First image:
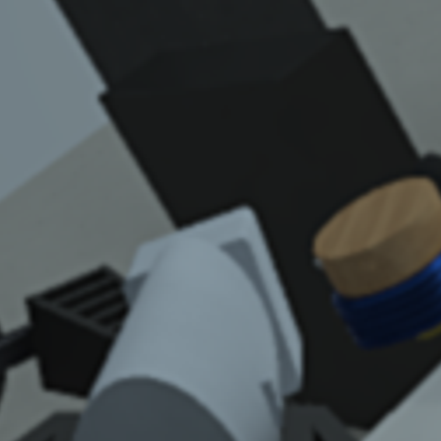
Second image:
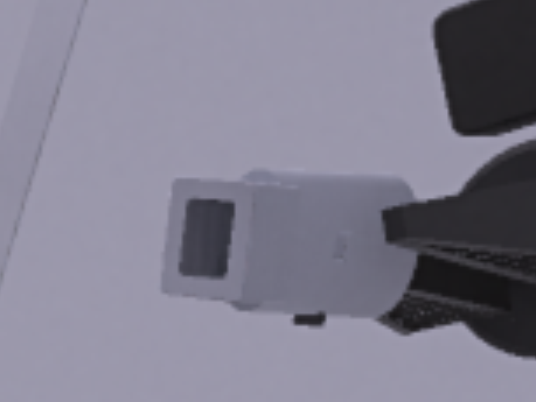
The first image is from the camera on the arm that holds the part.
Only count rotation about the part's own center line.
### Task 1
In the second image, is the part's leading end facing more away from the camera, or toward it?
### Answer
Toward

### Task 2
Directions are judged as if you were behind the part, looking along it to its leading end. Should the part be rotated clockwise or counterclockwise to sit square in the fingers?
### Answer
Clockwise

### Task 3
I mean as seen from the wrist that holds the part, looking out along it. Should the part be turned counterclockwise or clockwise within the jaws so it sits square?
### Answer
Clockwise
